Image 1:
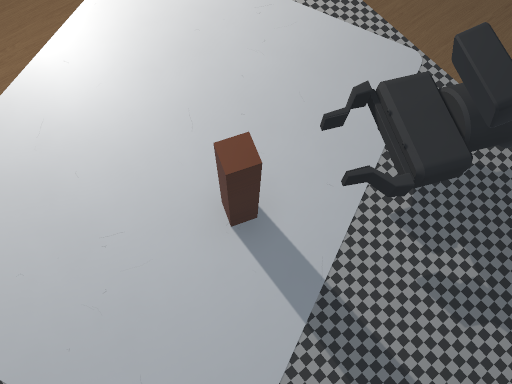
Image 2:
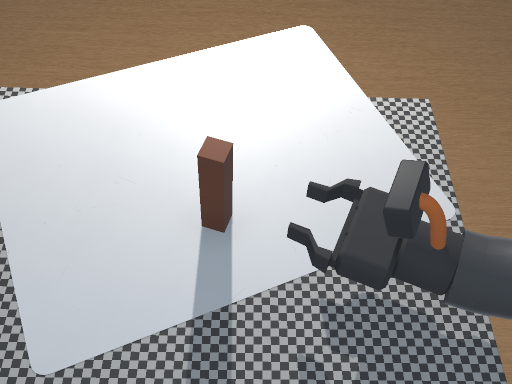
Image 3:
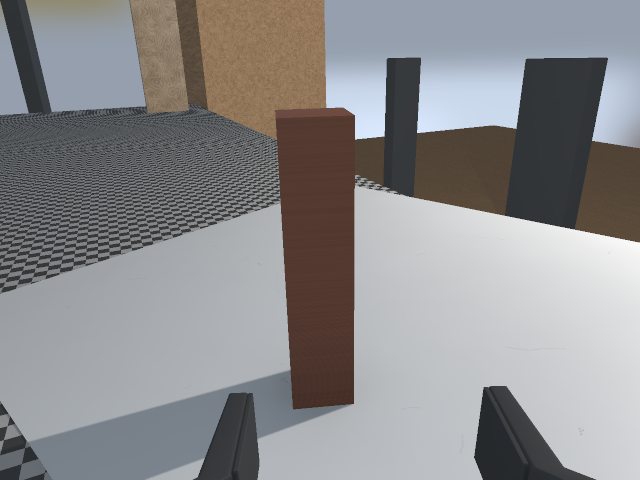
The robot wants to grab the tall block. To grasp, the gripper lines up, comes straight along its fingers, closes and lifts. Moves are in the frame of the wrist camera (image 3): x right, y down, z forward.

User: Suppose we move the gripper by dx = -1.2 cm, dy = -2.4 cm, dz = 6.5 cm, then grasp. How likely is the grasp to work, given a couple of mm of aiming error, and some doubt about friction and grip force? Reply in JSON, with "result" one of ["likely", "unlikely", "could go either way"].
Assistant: {"result": "unlikely"}
